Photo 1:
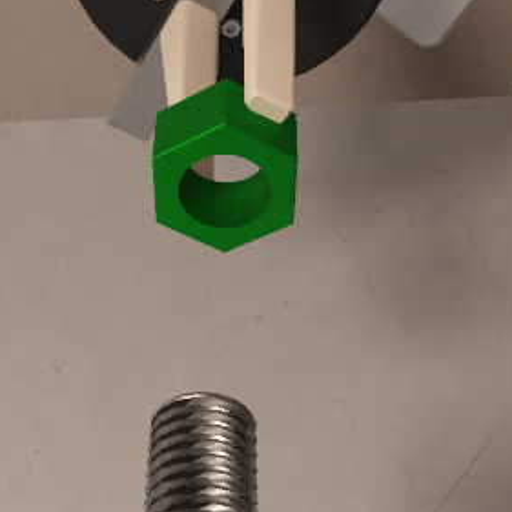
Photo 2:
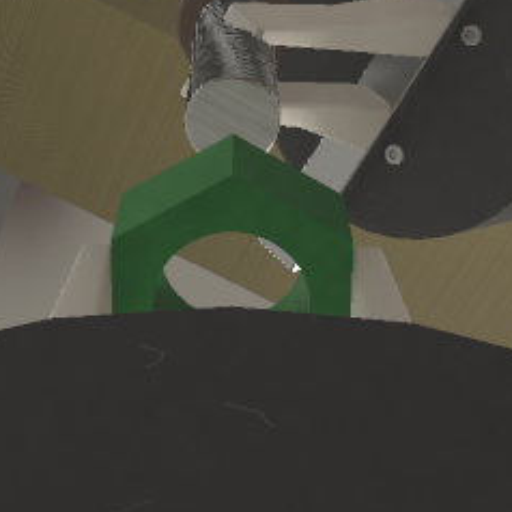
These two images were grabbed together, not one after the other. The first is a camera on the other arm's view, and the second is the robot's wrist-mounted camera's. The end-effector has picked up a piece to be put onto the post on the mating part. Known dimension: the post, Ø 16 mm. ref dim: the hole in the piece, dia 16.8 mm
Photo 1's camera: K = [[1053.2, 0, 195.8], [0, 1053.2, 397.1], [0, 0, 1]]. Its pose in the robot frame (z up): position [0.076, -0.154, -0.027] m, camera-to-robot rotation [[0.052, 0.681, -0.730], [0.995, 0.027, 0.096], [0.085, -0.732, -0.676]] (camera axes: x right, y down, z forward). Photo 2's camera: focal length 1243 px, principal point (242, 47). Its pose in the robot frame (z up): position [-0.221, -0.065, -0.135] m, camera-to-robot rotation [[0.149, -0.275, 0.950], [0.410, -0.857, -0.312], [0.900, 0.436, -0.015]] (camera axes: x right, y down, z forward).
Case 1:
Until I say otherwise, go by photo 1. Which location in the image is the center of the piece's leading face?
(224, 192)
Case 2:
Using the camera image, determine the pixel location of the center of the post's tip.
(203, 423)
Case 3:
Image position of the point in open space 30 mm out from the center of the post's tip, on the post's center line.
(207, 281)
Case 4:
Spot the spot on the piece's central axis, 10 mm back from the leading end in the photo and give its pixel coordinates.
(225, 158)
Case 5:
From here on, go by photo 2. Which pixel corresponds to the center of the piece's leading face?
(232, 252)
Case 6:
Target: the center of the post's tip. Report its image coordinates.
(232, 122)
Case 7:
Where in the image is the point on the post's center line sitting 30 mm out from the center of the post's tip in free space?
(231, 195)
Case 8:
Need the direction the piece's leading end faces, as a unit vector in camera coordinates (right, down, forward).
[0.00, -0.26, 0.97]
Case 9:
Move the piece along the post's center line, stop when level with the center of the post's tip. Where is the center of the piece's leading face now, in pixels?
(234, 105)
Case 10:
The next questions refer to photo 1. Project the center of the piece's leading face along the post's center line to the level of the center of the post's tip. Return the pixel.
(221, 428)
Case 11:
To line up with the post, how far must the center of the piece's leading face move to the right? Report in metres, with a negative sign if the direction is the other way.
-0.0026
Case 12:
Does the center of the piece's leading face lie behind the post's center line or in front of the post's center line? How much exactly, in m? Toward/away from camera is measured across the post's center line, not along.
0.0011 m behind
